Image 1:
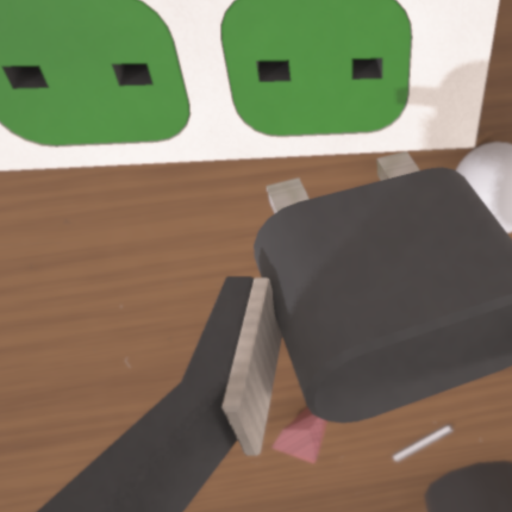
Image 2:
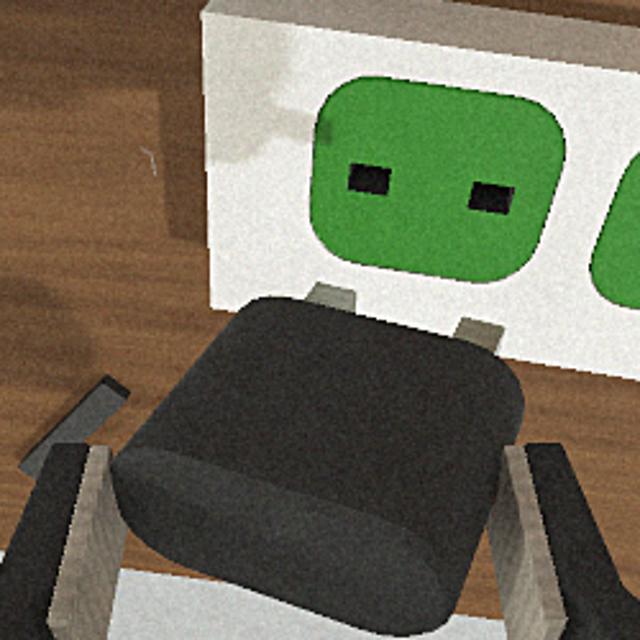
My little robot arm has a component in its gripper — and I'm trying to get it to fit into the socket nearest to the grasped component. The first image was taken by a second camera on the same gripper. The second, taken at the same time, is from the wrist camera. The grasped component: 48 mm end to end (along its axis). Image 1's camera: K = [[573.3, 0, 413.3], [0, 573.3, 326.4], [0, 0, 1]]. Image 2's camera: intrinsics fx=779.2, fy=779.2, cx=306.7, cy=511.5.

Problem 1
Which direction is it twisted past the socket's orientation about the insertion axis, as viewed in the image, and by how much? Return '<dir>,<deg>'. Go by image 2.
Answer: counterclockwise,4
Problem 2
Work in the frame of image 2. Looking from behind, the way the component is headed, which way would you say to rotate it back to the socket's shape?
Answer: Clockwise.
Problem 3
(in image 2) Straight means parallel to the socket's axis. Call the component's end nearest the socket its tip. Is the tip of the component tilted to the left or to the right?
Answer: The tip is tilted to the right.
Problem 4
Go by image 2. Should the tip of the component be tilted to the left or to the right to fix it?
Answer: The tip should be tilted to the left.
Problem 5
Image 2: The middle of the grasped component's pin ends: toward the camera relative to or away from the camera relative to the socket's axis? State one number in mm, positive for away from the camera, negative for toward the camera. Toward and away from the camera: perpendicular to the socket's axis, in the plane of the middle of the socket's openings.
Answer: -1.1
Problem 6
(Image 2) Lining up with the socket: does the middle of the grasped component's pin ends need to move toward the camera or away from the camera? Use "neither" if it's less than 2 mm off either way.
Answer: neither
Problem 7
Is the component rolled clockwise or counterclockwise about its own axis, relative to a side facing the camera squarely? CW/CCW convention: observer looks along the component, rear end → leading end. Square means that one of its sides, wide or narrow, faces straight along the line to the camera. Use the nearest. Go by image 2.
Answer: counterclockwise
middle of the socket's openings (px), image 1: x=321, y=69
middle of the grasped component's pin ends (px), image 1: x=338, y=175
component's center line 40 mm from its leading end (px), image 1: x=419, y=322
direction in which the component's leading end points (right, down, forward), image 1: [-0.39, -0.73, 0.57]
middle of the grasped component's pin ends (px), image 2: x=408, y=313
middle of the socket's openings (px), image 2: x=429, y=188
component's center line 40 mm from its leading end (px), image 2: x=298, y=499
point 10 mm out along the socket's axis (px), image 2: x=424, y=216
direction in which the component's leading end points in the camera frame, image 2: [0.39, -0.69, 0.61]
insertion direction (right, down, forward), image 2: [0.18, -0.74, 0.64]
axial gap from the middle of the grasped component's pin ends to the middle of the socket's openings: 40.0 mm
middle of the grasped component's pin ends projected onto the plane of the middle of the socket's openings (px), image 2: x=430, y=182
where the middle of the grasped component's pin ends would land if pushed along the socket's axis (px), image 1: x=321, y=74
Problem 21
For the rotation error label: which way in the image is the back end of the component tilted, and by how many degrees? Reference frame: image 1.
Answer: Right, 12°
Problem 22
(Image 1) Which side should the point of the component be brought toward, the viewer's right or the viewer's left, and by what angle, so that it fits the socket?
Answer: The viewer's right, 12°
